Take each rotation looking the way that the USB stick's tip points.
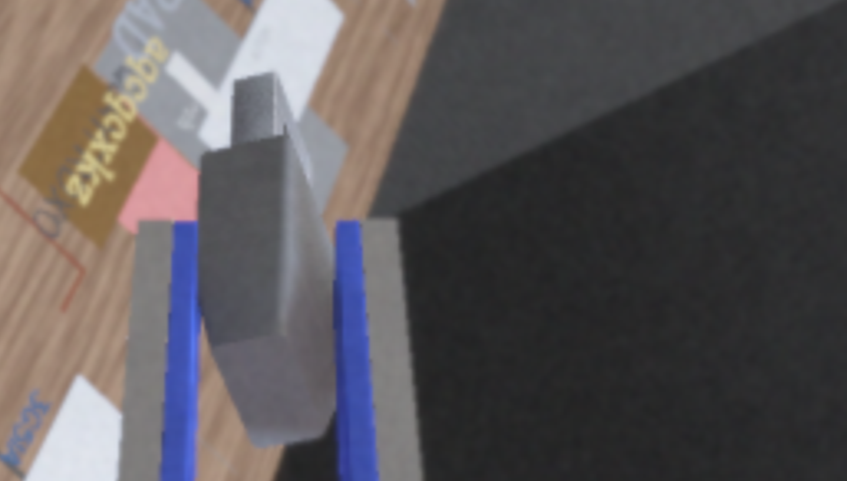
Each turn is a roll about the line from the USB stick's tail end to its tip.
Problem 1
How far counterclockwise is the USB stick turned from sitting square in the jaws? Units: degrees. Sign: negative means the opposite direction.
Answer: +17
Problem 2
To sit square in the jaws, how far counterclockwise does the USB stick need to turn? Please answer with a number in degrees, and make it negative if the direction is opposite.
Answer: -17
